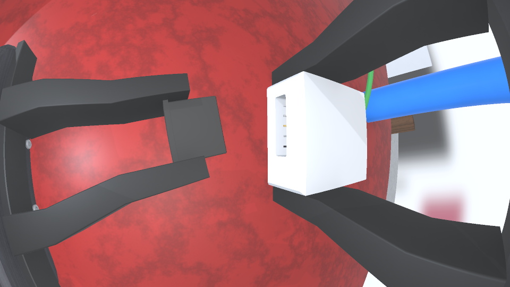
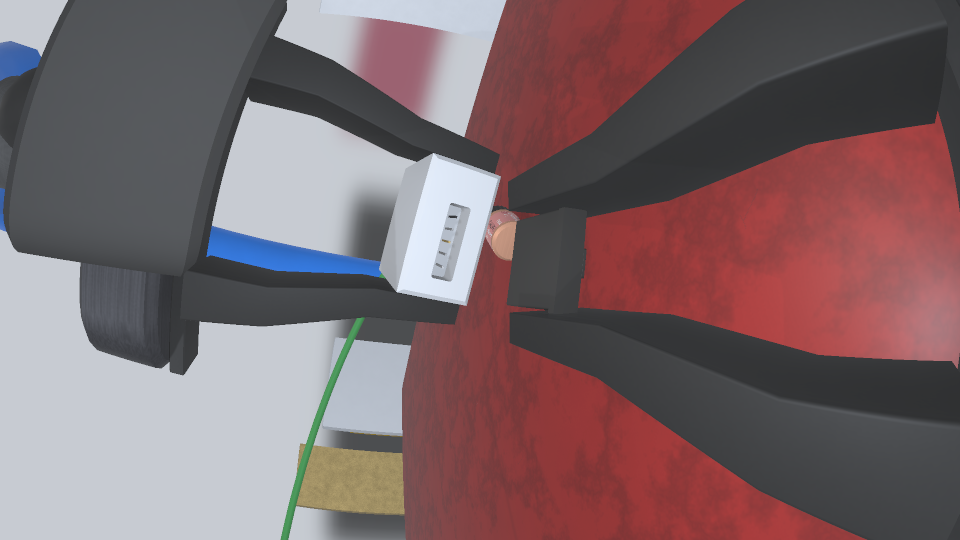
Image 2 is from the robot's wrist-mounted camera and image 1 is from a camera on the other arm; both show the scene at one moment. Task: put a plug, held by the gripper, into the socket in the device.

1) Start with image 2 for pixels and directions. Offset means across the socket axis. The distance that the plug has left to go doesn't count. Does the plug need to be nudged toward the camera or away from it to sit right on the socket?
Toward it
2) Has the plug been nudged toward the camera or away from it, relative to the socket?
Away from it
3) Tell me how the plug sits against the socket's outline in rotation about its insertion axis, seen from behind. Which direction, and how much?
Counterclockwise, 3 degrees
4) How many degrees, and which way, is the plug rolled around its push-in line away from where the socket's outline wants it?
3° counterclockwise.
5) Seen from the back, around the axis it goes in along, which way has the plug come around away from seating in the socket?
Counterclockwise
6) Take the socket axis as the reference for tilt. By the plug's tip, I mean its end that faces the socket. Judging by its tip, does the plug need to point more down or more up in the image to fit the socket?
up
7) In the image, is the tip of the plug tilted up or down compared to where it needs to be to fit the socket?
down
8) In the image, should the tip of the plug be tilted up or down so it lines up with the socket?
up
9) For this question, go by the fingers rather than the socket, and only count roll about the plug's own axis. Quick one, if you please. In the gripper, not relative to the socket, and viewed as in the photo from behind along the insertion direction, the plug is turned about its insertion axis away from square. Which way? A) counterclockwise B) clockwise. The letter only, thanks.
B
